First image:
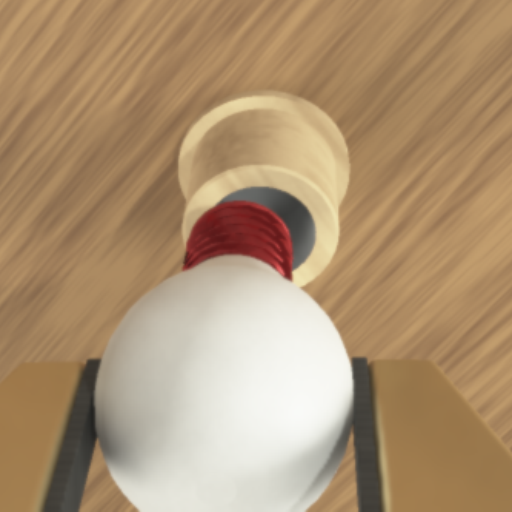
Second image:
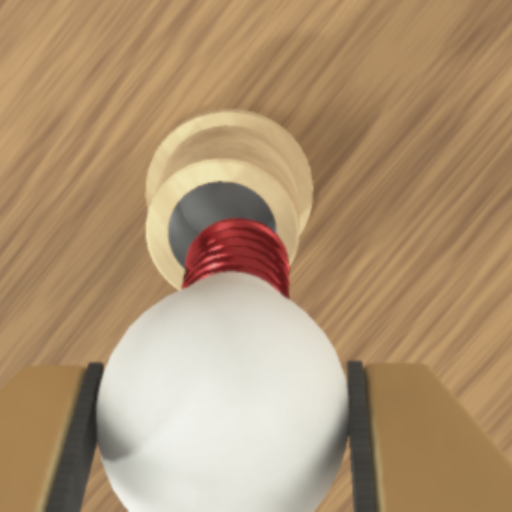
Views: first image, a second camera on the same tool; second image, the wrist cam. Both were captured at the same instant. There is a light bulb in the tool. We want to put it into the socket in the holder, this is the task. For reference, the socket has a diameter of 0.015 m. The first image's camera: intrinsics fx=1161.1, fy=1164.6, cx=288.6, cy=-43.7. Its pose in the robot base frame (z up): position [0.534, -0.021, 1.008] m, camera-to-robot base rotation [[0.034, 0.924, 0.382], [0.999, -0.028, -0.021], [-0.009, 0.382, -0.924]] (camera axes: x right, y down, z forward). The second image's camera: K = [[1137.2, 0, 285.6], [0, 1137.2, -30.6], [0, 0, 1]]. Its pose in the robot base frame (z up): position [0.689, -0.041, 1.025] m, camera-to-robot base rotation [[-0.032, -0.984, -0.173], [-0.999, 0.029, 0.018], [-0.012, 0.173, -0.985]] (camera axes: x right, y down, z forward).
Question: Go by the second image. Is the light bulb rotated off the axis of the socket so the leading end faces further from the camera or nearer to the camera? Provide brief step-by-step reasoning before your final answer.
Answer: If it were straight, the light bulb would be seen about 25° from end-on
It's seen about 31° from end-on
Its rear end leans 31 - 25 = 6° further from the camera, so its leading end points nearer to the camera
Final answer: Nearer

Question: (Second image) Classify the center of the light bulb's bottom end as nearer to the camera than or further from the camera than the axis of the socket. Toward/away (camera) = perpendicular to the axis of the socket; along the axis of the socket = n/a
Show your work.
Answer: The second image: leading end at (238, 262), socket at (222, 233)
The first image: leading end at (240, 246), socket at (260, 233)
Let g be the gap along the axis, d the offset away from the second image's camera, and s the offset to the right in the second image
s ≈ 2.7 mm
In the second image it looks 3.4 mm out along the axis: 0.4 g + 0.92 d - 0.02 s = 3.4
In the first image it looks 1.7 mm out along the axis: 0.59 g - 0.81 d - 0.07 s = 1.7
Solving: g = 5.2 mm, d = 1.5 mm
Final answer: Further

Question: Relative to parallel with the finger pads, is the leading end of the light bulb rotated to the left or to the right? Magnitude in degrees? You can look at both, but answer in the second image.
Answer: 0°
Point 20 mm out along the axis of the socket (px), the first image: (255, 336)
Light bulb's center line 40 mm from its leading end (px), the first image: (218, 462)
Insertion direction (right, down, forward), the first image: [0.01, -0.38, 0.92]
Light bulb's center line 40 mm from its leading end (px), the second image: (217, 475)
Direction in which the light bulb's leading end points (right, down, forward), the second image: [0.01, -0.28, 0.96]
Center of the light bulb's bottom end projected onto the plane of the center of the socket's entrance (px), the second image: (240, 245)
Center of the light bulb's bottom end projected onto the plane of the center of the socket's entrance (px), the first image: (242, 222)
